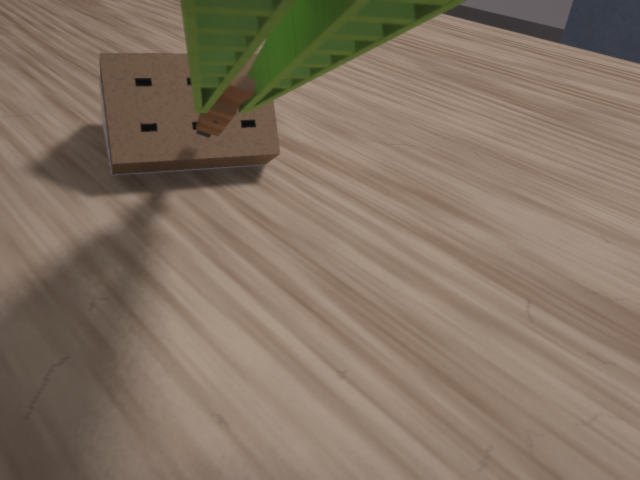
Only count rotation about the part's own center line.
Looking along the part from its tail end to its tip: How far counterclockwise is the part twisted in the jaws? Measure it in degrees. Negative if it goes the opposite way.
-20

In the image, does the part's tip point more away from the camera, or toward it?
Away
